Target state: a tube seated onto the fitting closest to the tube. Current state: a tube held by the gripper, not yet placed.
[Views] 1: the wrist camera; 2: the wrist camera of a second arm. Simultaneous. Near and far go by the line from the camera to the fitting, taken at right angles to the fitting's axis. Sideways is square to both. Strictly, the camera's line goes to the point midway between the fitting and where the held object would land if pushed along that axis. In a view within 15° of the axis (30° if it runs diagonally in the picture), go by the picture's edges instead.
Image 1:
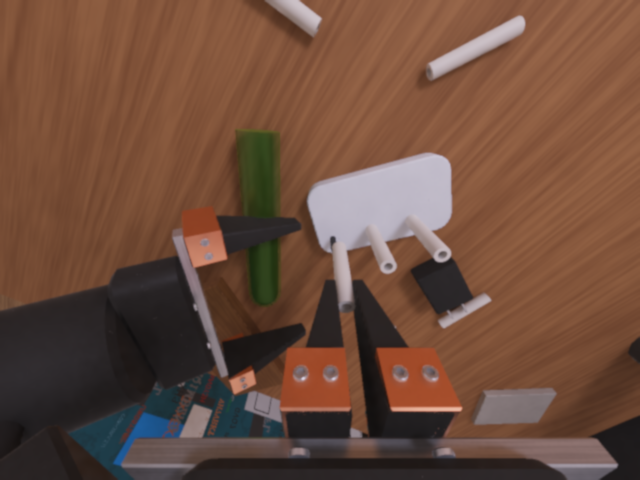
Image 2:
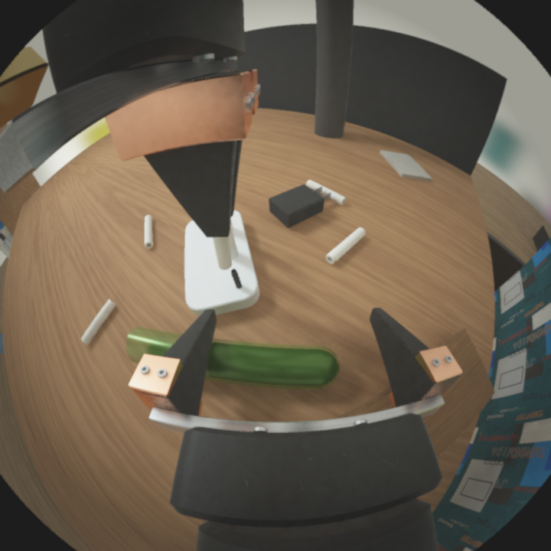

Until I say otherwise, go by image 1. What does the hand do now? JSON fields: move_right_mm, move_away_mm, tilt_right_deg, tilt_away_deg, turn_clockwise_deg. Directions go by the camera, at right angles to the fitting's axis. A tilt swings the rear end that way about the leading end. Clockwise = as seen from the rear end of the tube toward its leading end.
{"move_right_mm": -3.3, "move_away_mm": 4.5, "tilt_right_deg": 1, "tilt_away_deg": -8, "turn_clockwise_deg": 0}
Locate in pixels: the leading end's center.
(338, 246)
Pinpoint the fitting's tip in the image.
(334, 251)
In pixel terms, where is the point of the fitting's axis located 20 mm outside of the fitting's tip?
(336, 268)
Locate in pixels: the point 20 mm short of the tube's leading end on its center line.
(341, 268)
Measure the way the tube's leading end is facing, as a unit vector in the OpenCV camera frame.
[-0.01, -0.57, 0.82]
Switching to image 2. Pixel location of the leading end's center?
(225, 264)
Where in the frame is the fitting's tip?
(233, 271)
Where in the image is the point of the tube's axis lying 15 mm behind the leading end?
(222, 248)
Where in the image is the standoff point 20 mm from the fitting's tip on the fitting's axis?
(226, 249)
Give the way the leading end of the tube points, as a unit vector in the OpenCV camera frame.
[-0.09, 0.54, 0.83]
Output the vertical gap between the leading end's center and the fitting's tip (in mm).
3.3
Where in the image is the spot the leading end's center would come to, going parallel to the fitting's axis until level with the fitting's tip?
(226, 267)
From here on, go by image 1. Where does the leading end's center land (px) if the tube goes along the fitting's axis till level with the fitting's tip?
(338, 244)
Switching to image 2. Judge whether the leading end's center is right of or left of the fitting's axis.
Left
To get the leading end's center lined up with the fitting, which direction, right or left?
Right
